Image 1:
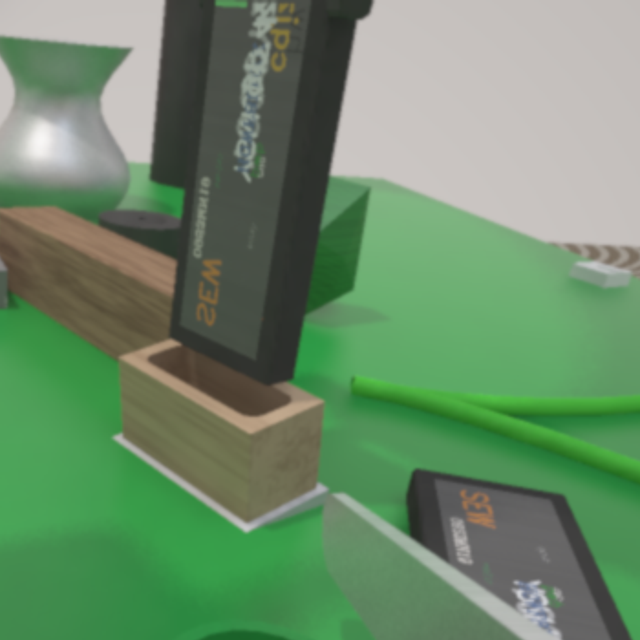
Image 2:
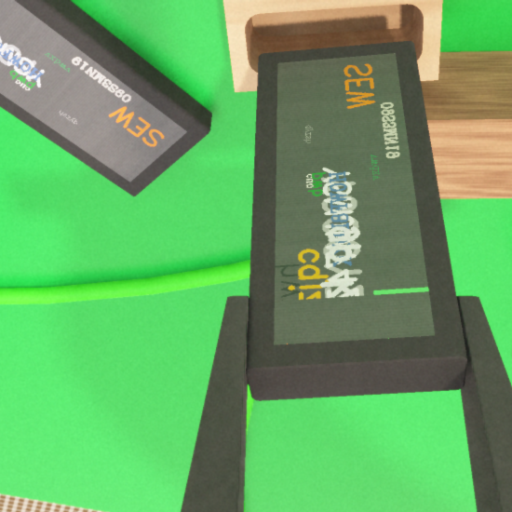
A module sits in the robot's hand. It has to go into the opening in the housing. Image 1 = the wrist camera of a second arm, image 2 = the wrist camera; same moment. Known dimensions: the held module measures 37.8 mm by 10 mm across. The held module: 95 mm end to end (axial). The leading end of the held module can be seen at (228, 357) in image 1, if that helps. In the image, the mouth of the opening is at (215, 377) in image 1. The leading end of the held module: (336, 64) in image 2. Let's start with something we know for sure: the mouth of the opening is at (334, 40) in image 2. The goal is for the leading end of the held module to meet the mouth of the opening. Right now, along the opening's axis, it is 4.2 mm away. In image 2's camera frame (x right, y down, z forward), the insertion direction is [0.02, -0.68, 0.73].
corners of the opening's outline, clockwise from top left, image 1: (140, 358), (186, 342), (299, 400), (251, 420)
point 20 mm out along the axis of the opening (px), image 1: (217, 304)
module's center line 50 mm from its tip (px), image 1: (256, 151)
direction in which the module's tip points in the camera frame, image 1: [-0.09, 0.90, 0.43]
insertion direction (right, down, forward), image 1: [0.03, 0.85, 0.52]
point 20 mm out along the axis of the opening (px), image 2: (336, 77)
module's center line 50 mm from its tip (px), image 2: (345, 203)
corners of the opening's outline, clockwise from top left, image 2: (242, 14), (424, 2), (422, 65), (249, 75)
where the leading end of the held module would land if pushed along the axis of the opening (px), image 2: (336, 56)
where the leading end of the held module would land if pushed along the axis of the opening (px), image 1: (227, 372)
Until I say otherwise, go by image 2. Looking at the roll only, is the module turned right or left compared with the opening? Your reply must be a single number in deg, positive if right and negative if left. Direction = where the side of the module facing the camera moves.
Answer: -1
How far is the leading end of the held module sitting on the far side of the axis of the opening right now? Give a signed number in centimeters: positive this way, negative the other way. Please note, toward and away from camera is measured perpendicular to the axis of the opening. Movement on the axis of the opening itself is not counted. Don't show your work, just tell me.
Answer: 0.43
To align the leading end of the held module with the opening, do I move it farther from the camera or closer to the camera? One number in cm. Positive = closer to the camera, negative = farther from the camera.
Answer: 0.43
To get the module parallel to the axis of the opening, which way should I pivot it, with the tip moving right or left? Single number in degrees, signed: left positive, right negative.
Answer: 0
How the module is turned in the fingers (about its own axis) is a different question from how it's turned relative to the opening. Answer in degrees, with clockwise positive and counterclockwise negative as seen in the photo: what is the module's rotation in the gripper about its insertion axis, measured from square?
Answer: -6°
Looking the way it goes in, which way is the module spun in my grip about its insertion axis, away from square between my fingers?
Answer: Counterclockwise
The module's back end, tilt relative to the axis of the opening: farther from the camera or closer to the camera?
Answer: farther
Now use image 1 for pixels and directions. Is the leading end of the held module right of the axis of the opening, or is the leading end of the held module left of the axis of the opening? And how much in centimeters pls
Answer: right, 0.30 cm
